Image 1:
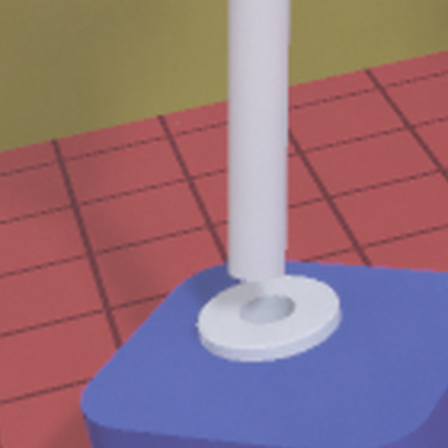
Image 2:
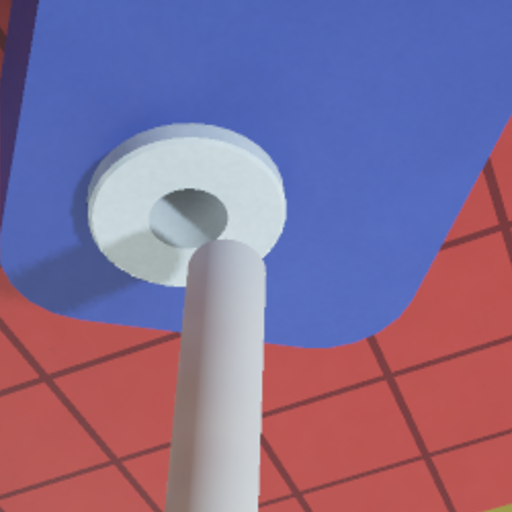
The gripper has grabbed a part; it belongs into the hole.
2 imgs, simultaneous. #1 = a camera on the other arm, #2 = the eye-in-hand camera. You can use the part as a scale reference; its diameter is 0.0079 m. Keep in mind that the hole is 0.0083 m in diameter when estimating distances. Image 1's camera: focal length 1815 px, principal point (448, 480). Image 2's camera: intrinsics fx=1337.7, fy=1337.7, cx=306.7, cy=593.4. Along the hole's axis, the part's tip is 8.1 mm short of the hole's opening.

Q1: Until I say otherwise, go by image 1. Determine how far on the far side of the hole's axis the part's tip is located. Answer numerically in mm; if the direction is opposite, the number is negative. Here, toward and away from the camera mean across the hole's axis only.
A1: -3.3

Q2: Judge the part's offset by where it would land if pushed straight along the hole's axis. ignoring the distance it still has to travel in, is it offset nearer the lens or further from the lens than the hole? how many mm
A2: nearer the lens, 3.3 mm

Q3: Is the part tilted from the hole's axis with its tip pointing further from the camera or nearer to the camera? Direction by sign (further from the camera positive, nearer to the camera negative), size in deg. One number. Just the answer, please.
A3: -5

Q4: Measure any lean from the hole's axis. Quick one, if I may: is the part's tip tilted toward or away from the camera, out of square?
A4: Toward

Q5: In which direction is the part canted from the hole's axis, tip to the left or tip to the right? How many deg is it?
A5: 11 degrees left

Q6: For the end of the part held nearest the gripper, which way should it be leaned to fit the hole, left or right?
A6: left

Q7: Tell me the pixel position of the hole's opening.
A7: (267, 309)

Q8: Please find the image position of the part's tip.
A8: (256, 270)

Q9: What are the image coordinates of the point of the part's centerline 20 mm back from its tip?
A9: (257, 131)

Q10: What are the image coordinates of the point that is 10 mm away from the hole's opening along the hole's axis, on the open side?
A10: (255, 247)

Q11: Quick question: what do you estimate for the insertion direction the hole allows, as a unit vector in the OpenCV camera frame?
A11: [0.12, 0.81, 0.57]

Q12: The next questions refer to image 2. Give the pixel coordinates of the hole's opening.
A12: (188, 219)

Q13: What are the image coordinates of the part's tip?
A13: (226, 272)

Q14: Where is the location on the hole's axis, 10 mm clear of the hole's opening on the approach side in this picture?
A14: (195, 291)

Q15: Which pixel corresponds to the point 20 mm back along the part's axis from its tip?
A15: (218, 406)

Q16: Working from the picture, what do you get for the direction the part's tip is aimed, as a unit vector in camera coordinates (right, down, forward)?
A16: [0.00, -0.77, 0.64]

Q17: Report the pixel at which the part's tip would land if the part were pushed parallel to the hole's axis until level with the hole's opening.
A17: (219, 214)

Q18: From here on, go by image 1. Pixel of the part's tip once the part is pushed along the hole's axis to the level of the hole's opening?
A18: (266, 320)
